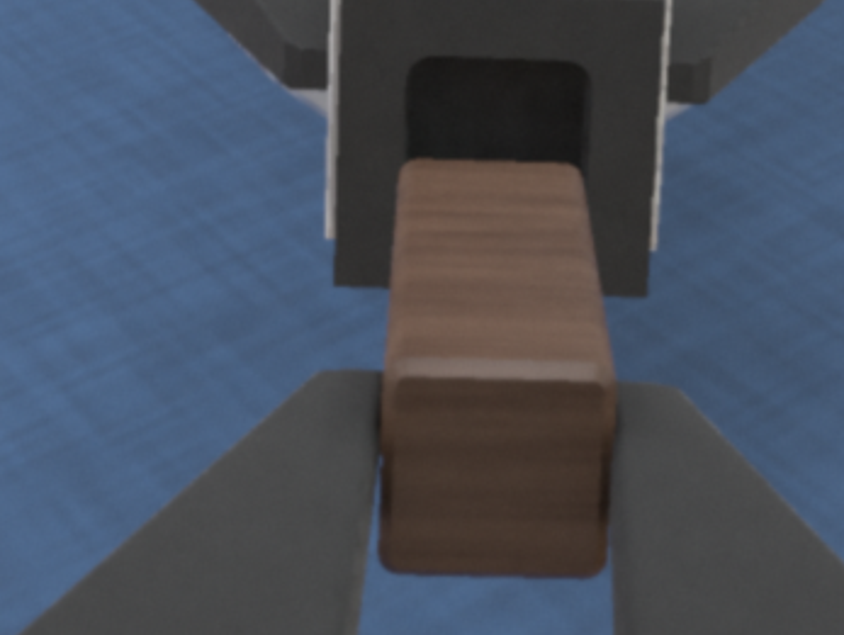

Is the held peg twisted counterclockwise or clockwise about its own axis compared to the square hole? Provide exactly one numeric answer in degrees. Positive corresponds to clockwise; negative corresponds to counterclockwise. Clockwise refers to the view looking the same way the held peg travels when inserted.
0
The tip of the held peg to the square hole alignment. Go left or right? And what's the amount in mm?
0.5 mm right
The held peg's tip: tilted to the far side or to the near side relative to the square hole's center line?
Far side
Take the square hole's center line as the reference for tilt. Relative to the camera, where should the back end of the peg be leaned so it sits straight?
Away from the camera
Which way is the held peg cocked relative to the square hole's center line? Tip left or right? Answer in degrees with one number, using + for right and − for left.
-1
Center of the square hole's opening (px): [496, 145]
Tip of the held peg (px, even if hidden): [487, 245]
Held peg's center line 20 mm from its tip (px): [492, 375]
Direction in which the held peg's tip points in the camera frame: [-0.03, -0.16, 0.99]
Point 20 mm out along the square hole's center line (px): [495, 265]
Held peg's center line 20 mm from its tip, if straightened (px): [485, 397]
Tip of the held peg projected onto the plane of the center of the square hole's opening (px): [489, 144]
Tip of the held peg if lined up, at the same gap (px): [495, 246]
